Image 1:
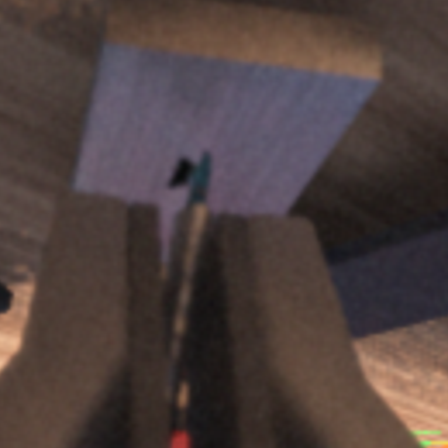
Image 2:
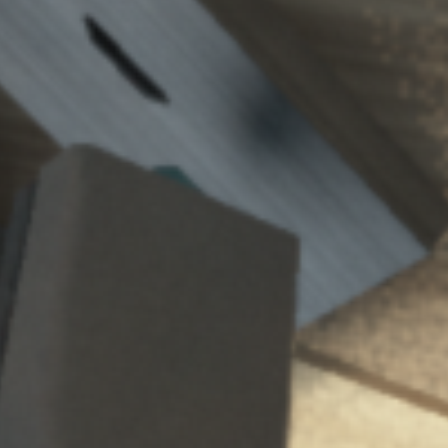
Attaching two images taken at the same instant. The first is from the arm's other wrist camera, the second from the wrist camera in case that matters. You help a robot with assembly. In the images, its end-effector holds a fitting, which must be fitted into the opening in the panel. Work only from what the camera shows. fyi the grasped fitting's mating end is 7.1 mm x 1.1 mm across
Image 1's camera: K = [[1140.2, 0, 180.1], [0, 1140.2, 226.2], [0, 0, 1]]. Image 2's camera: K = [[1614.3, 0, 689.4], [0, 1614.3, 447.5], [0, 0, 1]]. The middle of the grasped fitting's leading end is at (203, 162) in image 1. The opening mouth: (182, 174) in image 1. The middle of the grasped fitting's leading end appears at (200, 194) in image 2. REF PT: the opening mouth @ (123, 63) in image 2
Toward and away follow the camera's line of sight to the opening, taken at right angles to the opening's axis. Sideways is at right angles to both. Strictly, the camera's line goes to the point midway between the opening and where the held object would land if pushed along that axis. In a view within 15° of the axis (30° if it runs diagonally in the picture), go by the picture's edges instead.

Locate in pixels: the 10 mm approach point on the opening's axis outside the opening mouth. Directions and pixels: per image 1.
(177, 272)
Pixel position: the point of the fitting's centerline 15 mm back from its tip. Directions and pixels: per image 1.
(175, 325)
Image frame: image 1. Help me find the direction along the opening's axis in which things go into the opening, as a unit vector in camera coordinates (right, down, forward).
[0.05, -0.93, 0.36]
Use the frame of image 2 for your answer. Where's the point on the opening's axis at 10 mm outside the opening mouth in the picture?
(38, 141)
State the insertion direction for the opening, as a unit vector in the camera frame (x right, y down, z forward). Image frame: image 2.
[0.34, -0.67, 0.66]
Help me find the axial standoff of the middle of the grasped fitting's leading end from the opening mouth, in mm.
3.0 mm
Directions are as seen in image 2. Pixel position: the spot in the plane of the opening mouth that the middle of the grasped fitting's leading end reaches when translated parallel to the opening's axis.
(222, 171)
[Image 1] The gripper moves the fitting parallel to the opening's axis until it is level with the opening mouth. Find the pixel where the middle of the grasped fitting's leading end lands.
(205, 131)
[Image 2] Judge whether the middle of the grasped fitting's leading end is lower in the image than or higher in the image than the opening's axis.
lower
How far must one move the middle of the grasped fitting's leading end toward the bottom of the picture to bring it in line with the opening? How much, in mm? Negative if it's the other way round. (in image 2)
-9.8
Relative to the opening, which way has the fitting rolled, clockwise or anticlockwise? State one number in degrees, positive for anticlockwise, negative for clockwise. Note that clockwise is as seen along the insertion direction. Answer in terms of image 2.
1
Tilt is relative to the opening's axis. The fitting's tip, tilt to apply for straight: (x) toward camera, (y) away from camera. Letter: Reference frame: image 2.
x
